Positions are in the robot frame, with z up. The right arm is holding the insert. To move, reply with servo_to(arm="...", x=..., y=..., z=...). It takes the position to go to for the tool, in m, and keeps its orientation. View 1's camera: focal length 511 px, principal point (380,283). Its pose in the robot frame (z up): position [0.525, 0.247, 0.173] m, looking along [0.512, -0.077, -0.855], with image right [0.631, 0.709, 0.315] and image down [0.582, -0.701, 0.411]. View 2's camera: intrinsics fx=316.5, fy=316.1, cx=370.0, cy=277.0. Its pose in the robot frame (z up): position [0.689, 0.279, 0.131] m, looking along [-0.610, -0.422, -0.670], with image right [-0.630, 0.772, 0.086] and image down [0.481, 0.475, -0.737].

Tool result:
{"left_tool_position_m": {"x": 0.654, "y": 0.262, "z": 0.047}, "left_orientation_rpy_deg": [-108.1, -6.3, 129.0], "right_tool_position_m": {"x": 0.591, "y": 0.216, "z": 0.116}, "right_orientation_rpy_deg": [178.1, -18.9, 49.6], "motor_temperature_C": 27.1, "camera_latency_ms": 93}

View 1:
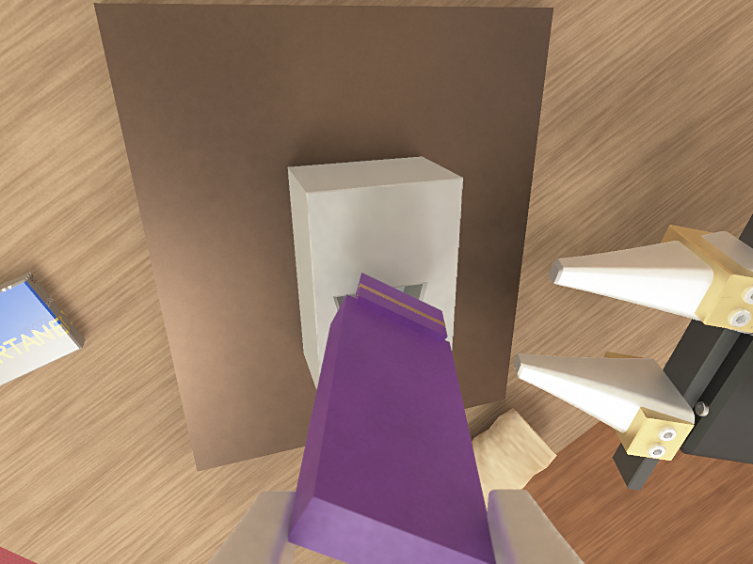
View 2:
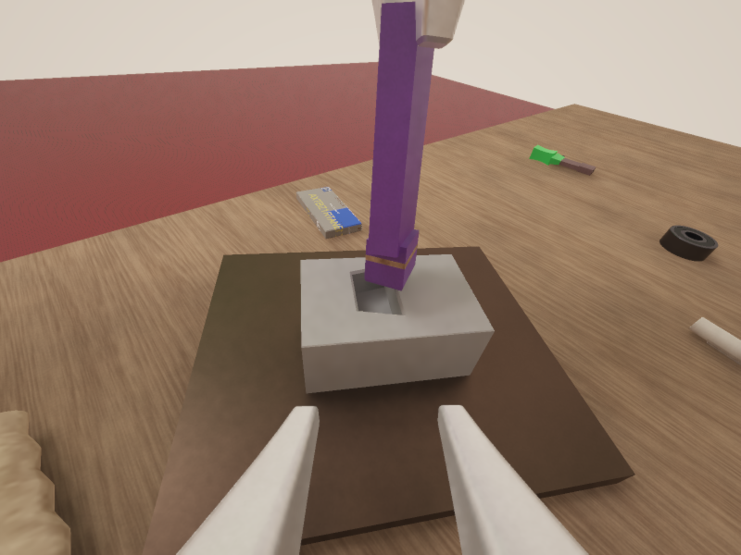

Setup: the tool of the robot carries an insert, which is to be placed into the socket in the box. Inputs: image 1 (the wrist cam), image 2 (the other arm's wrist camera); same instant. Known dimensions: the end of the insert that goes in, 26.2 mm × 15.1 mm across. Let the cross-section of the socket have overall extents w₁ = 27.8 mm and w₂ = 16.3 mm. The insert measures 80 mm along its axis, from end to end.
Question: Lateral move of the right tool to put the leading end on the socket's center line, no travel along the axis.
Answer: servo_to(arm="right", x=0.595, y=0.212, z=0.116)
